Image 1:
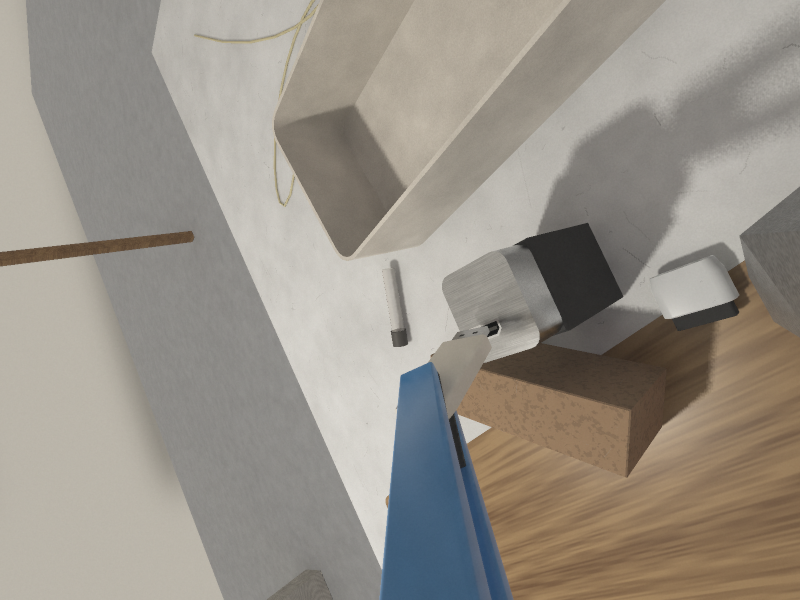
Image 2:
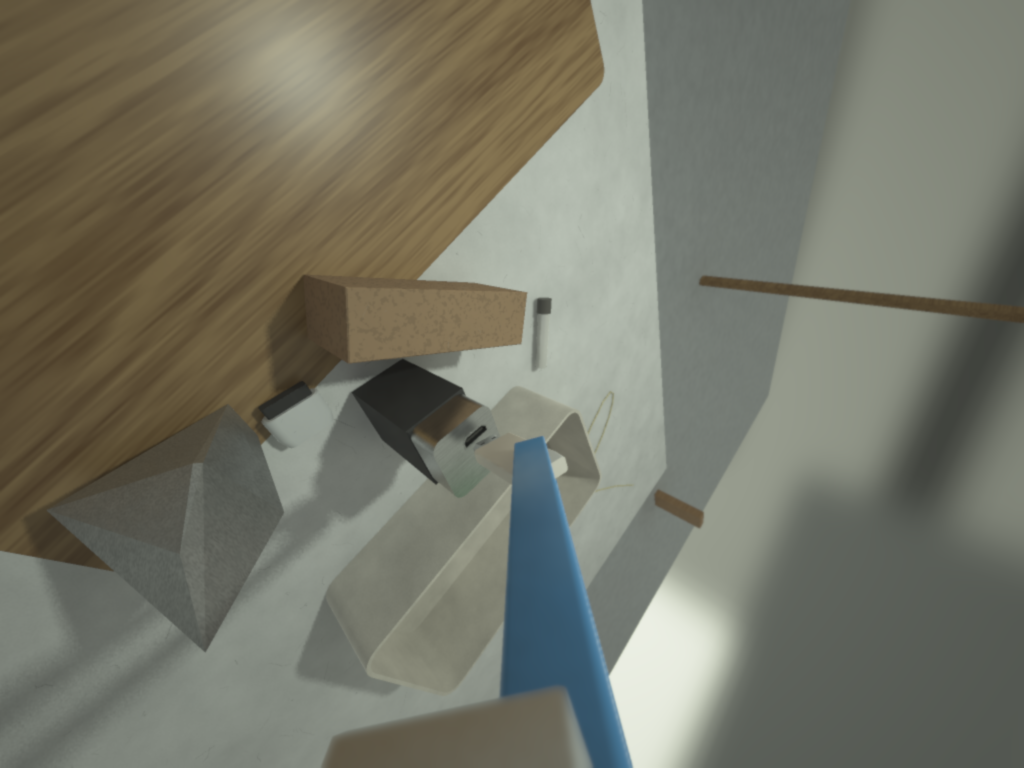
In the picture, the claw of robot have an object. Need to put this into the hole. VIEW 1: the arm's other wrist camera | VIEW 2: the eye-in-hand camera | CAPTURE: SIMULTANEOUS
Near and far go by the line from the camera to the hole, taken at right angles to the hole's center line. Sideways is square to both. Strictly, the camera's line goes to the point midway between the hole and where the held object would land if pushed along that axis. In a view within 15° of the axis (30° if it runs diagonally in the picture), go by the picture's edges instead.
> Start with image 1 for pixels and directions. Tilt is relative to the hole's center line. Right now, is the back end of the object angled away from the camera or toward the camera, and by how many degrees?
Toward the camera, 6 degrees

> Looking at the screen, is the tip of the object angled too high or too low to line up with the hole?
Too high

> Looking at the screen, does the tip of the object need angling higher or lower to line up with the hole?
Lower

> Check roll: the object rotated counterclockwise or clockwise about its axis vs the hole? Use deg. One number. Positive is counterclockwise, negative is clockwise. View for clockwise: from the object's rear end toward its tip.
-11

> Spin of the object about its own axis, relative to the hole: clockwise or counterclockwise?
clockwise
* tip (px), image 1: (474, 333)
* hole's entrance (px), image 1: (485, 331)
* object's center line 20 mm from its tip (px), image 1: (456, 360)
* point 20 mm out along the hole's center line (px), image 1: (456, 345)
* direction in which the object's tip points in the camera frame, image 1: [0.47, -0.46, 0.75]
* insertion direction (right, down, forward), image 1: [0.70, -0.23, 0.68]
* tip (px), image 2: (485, 442)
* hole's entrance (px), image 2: (475, 435)
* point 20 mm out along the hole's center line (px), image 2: (502, 451)
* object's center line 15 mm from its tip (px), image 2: (500, 450)
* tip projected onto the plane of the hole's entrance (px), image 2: (476, 437)
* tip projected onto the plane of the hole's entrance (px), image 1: (484, 328)

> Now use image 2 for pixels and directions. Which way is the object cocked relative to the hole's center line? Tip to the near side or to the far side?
far side

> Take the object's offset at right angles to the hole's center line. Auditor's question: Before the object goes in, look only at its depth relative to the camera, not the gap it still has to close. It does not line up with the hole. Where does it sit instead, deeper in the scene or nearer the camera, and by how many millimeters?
Deeper in the scene, 1.2 mm

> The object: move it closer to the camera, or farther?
Closer
